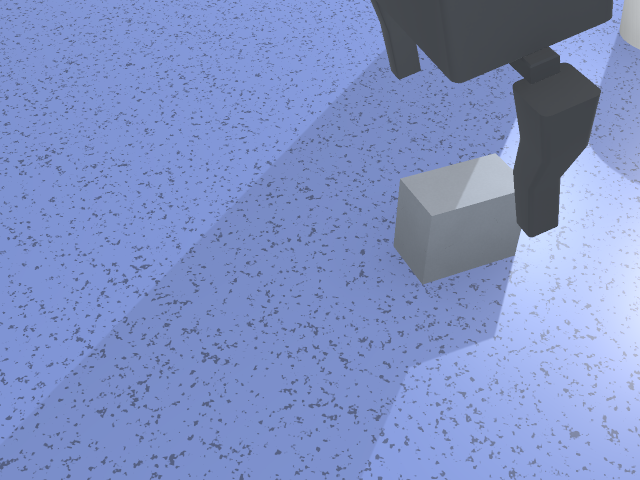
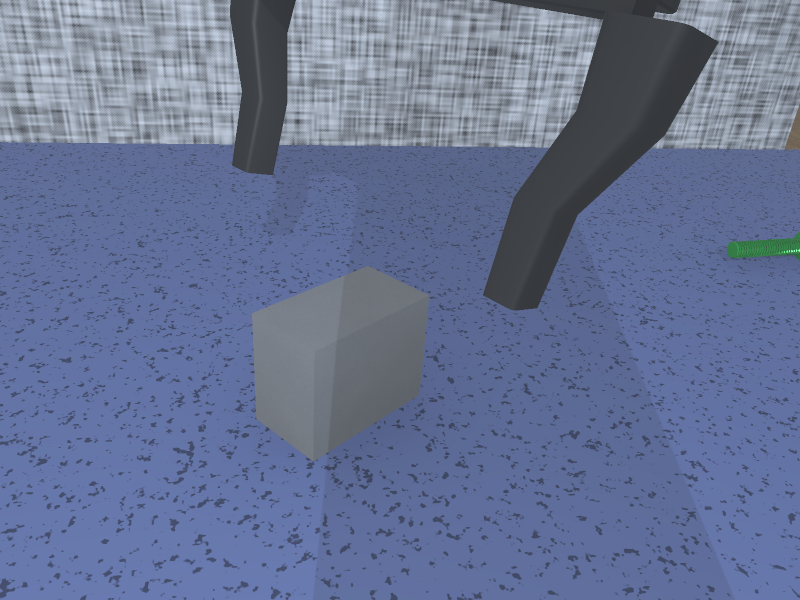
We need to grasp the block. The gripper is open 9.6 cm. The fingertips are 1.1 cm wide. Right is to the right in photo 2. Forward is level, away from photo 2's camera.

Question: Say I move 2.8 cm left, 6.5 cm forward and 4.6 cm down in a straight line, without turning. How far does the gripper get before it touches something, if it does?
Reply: About 4.6 cm
